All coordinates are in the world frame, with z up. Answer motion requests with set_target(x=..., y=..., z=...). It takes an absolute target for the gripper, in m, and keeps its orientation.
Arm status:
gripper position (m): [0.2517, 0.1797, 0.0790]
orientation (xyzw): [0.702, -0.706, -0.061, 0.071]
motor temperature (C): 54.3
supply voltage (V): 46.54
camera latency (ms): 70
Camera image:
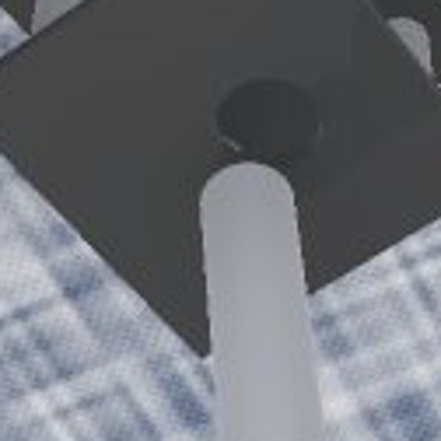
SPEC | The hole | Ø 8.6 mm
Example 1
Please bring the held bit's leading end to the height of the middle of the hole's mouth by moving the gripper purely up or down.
set_target(x=0.2517, y=0.1797, z=0.0779)
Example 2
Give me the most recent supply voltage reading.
46.54 V
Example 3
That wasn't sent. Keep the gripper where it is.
set_target(x=0.2517, y=0.1797, z=0.0790)
